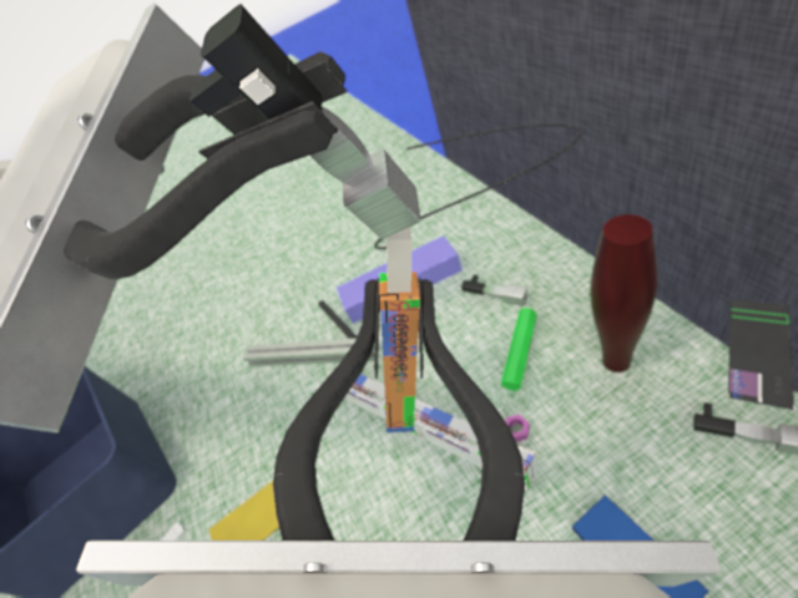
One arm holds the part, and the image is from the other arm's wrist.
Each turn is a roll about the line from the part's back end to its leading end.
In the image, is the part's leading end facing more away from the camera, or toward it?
Away

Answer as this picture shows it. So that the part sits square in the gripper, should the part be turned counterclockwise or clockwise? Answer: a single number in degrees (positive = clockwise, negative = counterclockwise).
15
